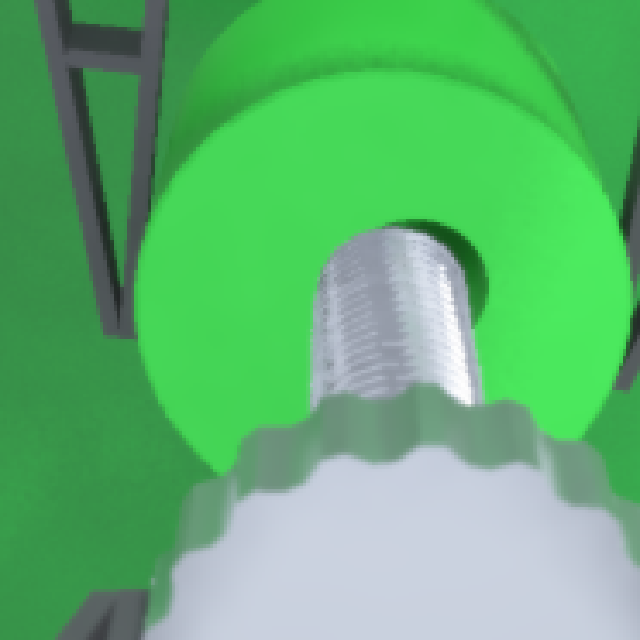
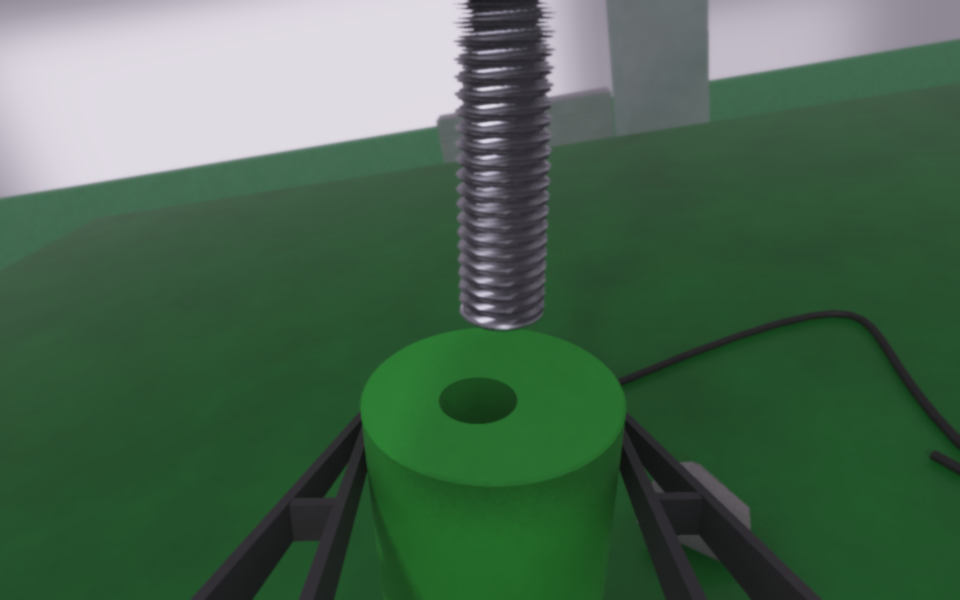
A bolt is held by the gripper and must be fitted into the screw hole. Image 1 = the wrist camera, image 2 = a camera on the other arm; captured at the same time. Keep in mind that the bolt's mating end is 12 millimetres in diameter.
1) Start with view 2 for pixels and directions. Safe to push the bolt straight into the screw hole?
Not yet. Shift the bolt 3.6 mm left and 6.5 mm away from the camera. Then guide it straight in.
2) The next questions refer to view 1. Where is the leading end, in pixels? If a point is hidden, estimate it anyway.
(390, 294)
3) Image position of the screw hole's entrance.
(415, 288)
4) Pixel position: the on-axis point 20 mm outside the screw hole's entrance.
(423, 378)
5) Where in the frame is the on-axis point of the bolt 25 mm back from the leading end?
(398, 429)
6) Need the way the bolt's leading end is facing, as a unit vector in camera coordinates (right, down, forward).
[-0.03, -0.34, 0.94]
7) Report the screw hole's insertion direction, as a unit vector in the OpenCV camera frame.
[-0.03, -0.34, 0.94]
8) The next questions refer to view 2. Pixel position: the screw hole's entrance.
(478, 399)
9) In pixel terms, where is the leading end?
(501, 312)
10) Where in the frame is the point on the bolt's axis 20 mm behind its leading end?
(503, 171)
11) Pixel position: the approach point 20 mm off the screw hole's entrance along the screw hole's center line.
(476, 289)
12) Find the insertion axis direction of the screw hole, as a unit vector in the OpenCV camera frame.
[0.01, 0.89, 0.45]
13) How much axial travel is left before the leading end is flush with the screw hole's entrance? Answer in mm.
19.6 mm
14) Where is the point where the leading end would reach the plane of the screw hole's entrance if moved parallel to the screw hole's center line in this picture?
(500, 424)
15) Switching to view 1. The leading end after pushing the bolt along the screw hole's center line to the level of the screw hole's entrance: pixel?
(385, 213)
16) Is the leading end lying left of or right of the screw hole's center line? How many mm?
2.1 mm left
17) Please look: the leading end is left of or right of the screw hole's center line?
Left
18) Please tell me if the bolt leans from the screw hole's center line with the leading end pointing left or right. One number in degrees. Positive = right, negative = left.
0
